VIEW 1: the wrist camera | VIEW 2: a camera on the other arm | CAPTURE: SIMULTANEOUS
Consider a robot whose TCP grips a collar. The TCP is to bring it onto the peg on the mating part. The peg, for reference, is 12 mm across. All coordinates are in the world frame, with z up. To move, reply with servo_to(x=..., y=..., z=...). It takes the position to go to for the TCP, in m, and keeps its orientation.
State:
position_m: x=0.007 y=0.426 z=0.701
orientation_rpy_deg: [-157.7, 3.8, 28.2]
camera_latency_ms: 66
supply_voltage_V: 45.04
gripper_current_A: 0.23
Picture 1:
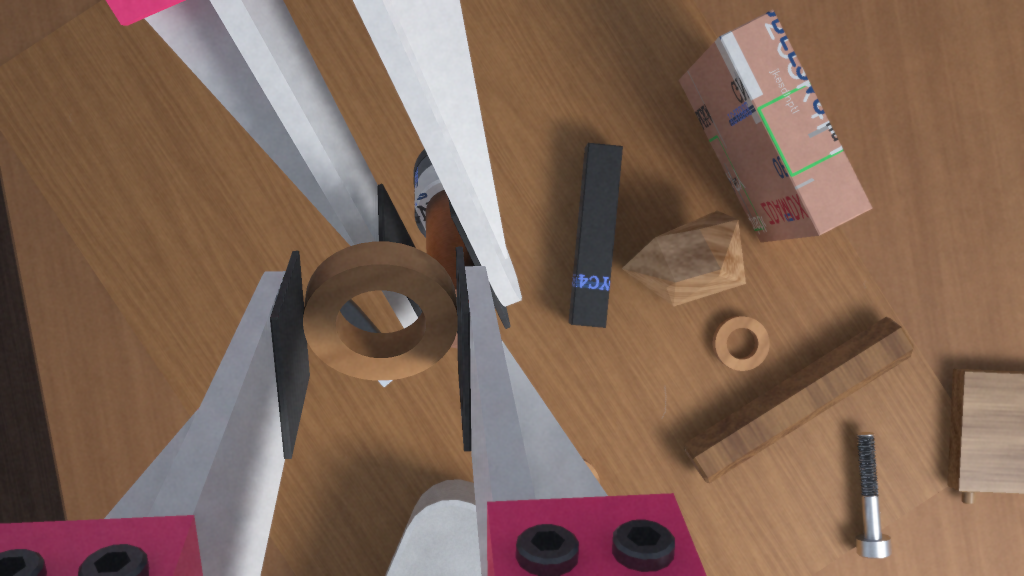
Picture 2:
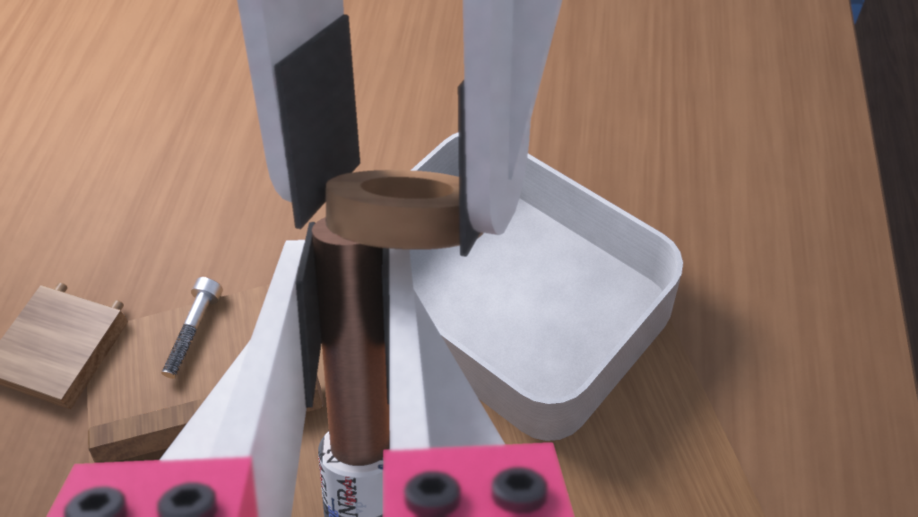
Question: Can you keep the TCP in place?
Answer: servo_to(x=0.007, y=0.426, z=0.701)
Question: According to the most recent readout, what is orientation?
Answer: [-157.7, 3.8, 28.2]
